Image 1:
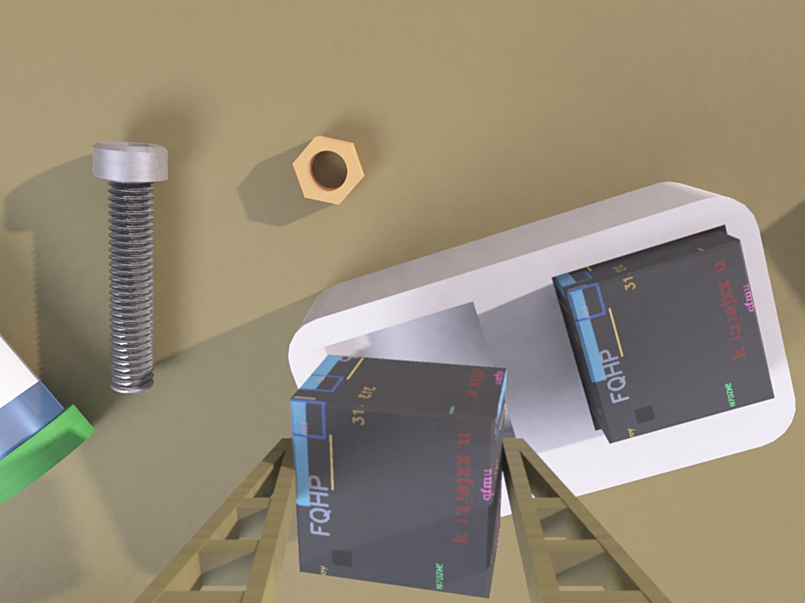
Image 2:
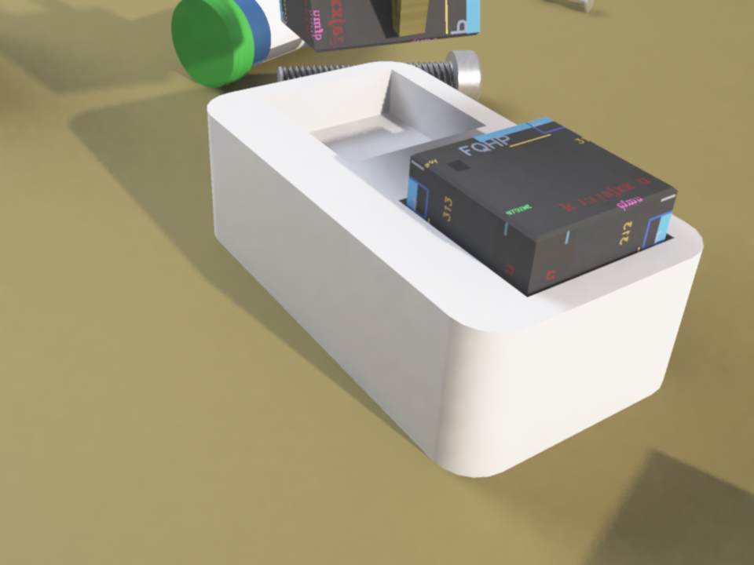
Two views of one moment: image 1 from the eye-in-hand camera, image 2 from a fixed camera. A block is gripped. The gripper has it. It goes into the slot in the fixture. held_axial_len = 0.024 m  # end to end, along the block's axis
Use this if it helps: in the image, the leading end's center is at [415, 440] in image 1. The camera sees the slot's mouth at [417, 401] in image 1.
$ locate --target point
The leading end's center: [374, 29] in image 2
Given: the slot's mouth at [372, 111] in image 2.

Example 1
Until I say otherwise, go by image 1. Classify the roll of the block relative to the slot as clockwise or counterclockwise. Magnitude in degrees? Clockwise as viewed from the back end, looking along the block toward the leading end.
18° clockwise
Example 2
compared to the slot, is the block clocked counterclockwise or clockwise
clockwise
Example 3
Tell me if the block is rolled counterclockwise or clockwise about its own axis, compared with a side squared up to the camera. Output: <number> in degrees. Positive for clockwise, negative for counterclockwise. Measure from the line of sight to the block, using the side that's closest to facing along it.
-20
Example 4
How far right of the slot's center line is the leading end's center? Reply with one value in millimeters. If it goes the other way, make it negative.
-0.1
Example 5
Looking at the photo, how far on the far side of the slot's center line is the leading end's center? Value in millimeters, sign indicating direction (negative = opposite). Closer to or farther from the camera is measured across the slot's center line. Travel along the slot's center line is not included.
0.5
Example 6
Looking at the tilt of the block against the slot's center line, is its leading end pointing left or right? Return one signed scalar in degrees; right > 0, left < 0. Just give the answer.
10
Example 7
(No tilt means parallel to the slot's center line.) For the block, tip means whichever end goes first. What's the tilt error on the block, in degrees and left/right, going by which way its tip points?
10° right
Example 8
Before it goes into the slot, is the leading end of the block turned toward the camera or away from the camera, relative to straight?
toward
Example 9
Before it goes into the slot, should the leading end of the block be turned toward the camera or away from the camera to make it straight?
away
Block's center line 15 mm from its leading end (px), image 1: [400, 476]
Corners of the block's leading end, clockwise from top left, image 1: [332, 356], [503, 369], [497, 523], [337, 504]
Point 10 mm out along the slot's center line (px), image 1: [416, 418]
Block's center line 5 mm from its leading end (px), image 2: [373, 7]
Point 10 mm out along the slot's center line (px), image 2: [374, 73]
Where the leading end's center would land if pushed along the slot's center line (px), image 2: [370, 111]
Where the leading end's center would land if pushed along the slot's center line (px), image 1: [417, 403]
